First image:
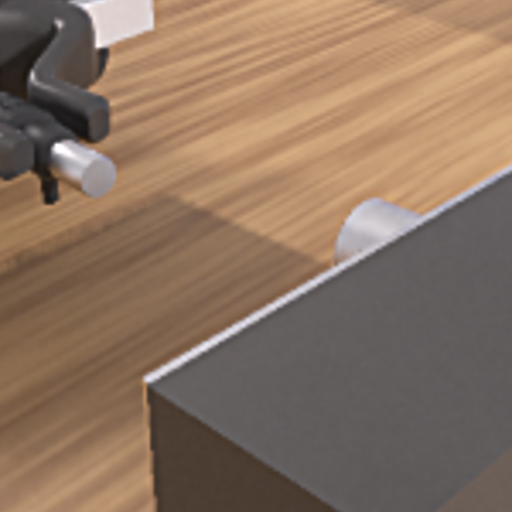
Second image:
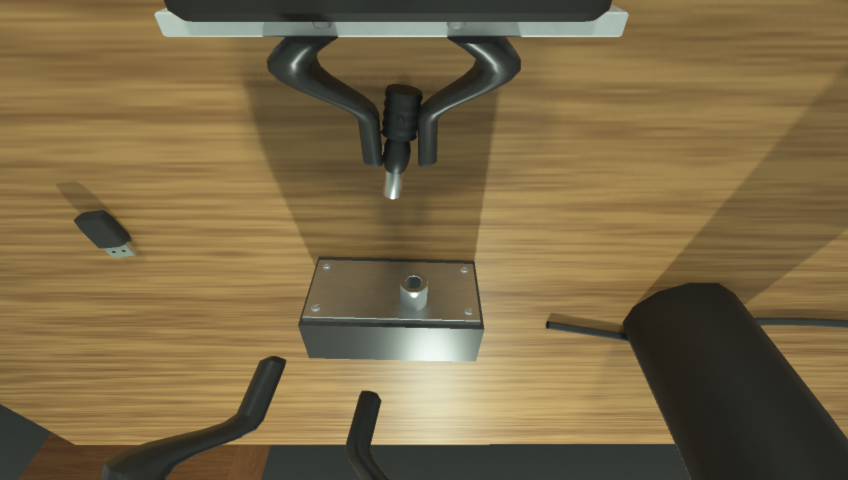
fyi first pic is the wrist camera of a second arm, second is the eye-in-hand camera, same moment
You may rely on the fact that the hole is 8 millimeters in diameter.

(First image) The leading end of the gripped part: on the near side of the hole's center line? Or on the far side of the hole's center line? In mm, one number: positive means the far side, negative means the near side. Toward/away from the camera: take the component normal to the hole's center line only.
-6
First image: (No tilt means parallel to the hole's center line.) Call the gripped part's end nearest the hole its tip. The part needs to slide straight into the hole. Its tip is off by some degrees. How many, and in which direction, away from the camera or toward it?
8 degrees, toward the camera.
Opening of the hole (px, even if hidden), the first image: (362, 241)
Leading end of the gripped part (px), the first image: (98, 177)
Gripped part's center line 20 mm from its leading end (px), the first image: (43, 147)
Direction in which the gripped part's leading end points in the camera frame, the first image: [0.59, 0.26, -0.77]
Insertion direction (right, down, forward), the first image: [0.69, 0.28, -0.67]
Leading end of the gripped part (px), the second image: (391, 194)
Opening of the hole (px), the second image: (413, 282)
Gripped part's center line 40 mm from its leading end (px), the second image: (404, 93)
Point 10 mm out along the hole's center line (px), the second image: (414, 268)
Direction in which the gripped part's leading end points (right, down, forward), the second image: [-0.16, 0.77, 0.62]
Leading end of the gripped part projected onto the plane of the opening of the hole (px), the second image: (393, 277)
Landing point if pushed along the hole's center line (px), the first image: (317, 284)
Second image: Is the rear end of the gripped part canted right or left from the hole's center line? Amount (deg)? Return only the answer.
Right, 7°
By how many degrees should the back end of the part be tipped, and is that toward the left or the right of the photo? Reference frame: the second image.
7°, toward the left.
